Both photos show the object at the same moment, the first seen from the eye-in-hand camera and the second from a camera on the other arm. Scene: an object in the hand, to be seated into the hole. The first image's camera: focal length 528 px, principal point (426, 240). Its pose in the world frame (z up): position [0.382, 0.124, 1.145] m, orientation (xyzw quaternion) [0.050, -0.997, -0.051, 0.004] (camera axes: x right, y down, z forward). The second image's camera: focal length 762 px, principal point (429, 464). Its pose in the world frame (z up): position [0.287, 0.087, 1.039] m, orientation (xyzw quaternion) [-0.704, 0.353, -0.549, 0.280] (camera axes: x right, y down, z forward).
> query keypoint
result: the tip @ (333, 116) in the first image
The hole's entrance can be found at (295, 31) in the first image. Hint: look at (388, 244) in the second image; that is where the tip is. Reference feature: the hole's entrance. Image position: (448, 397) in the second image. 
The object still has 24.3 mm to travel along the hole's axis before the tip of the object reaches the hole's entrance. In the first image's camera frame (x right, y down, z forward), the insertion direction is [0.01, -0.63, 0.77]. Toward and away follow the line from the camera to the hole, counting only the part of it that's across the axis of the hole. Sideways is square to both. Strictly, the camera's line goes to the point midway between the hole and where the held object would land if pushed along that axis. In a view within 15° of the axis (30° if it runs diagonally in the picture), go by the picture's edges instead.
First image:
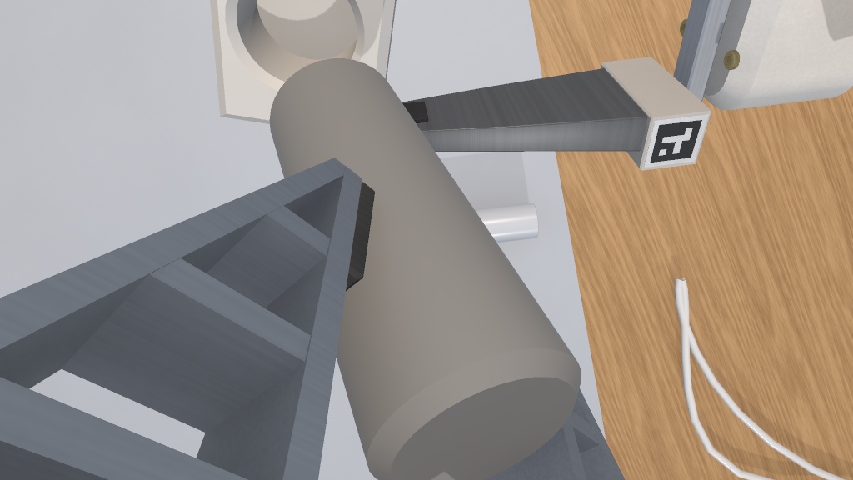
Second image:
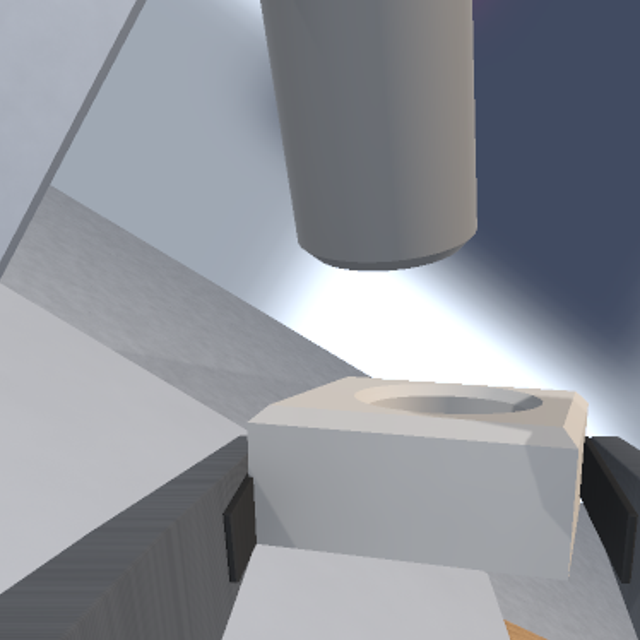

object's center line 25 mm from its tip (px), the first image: (366, 185)
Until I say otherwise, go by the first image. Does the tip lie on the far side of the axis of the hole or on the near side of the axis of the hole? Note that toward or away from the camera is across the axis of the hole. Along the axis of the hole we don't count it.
far side
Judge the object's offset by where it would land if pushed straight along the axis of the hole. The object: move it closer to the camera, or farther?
Closer
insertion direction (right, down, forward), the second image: [-0.03, 0.97, 0.24]
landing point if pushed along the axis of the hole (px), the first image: (348, 71)
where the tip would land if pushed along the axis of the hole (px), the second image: (385, 405)
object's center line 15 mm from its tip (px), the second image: (379, 136)
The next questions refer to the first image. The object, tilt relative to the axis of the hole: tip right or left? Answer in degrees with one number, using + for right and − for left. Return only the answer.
-20
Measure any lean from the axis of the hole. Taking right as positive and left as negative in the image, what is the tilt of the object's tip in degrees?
-20°
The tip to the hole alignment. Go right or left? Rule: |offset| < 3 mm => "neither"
left
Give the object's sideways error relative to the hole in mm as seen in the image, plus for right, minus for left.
+14.5 mm
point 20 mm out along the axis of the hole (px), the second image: (453, 276)
